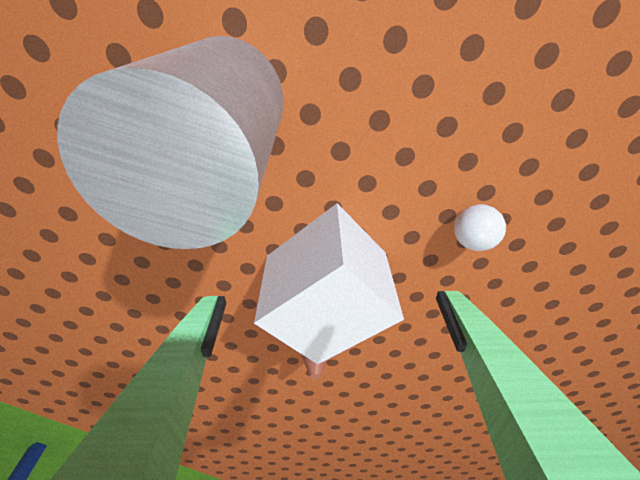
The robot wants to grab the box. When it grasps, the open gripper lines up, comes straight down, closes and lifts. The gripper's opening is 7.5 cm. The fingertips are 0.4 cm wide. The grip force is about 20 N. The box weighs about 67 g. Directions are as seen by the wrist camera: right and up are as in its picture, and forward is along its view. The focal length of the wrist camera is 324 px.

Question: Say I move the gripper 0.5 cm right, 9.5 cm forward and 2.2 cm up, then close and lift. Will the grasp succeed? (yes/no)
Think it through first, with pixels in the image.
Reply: Open fingertips: [275, 238] and [390, 235]
Their height above the table: 2.4 cm
Way in: clear.
The fingers overlap it by 4.1 cm from their tips.
They meet a corner or a slope.
That's too steep for friction to hold.
Answer: no

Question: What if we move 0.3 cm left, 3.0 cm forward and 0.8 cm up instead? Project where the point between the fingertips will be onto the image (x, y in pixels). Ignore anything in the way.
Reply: [320, 266]

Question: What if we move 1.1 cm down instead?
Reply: [330, 327]

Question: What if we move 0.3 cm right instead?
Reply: [339, 296]

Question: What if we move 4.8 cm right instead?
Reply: [464, 295]
